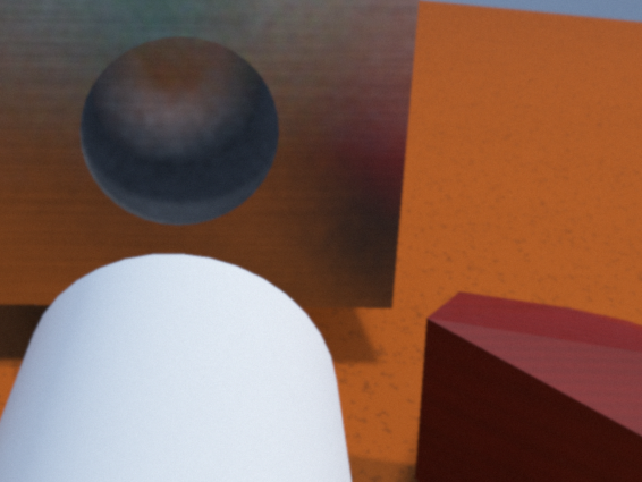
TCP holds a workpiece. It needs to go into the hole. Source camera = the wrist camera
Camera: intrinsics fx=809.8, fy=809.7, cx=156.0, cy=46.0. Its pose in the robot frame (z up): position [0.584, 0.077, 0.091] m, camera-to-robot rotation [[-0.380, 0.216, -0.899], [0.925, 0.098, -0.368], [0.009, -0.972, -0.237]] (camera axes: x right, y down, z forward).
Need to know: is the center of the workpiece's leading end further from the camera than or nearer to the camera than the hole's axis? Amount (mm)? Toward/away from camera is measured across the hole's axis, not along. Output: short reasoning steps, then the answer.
Tip at [178, 389], hole at [179, 133]
Gap along the axis ≈ 57.9 mm
Pushed straight in, it lands at [171, 165]
Its miss has a component of 31.8 px further from the camera
Scale that way ≈ 5.64 px/mm
Offset = 31.8 / 5.64 = 5.6 mm
=> Further, 5.6 mm

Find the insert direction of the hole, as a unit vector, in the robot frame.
[-0.93, -0.38, 0.00]

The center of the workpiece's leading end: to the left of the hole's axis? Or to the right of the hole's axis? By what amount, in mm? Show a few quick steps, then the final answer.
Tip at [178, 389], hole at [179, 133]
Gap along the axis ≈ 57.9 mm
Pushed straight in, it lands at [171, 165]
Its miss has a component of 9.8 px to the left
Scale that way ≈ 6.0 px/mm
Offset = 9.8 / 6.0 = 1.6 mm
=> Left, 1.6 mm

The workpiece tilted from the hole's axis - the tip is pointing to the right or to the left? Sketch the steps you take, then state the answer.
Tip at [178, 389]
10 mm back along its center line: [169, 471]
If it were straight, that would be at [181, 465]
The difference has a component of 12.1 px to the left
At about 11.58 px/mm, that's 12.1 / 11.58 = 1.0 mm
Its back end leans asin(1.0 / 10) = 6° that way, so its tip points to the right
=> Right

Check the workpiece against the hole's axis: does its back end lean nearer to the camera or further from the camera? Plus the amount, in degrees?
Further, 4 degrees

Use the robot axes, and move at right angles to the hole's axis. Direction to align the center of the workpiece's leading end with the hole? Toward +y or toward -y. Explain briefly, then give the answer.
Move to the right ≈ 1.6 mm, along [-0.38, 0.93, 0.06]
Move further from the camera ≈ -5.6 mm, along [-0.02, 0.06, -1.00]
y: 1.6 × 0.93 + -5.6 × 0.06 = 1.2 mm
=> +y
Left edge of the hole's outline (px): [80, 138]
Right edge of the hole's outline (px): [278, 128]
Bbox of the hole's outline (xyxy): [80, 37, 278, 224]
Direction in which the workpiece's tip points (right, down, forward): [0.11, -0.31, 0.95]
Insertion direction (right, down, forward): [0.00, -0.24, 0.97]
